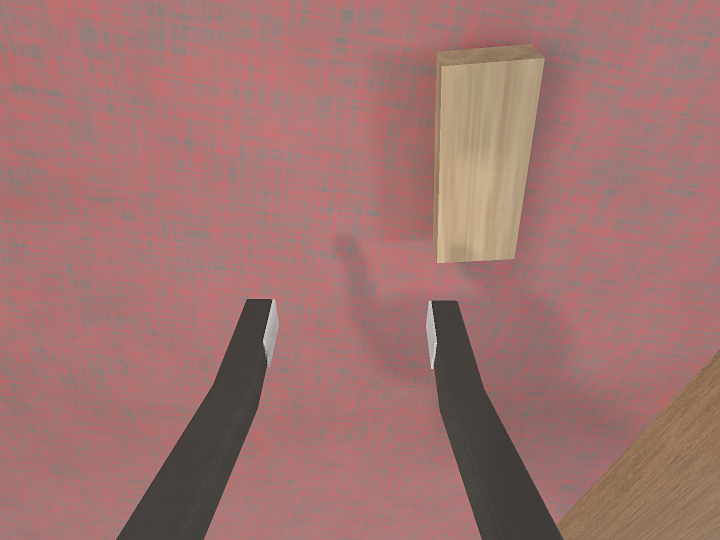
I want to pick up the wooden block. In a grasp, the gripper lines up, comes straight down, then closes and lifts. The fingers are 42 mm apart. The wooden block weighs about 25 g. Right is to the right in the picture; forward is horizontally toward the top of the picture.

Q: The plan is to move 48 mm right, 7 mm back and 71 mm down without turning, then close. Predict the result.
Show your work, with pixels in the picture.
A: Open fingertips: (424, 202) and (529, 203)
Their height above the table: 8 mm
Way in: clear.
The fingers overlap it by 8 mm from their tips.
Width at the pads: 32 mm
Once gripped, the pads press on it about 5° from head-on.
Weight: about 25 g
Center of mass: (479, 165), 16 mm horizontally from the middle of where it's gripped
The pads can hold that.
Answer: It's held firmly, and lifts cleanly.
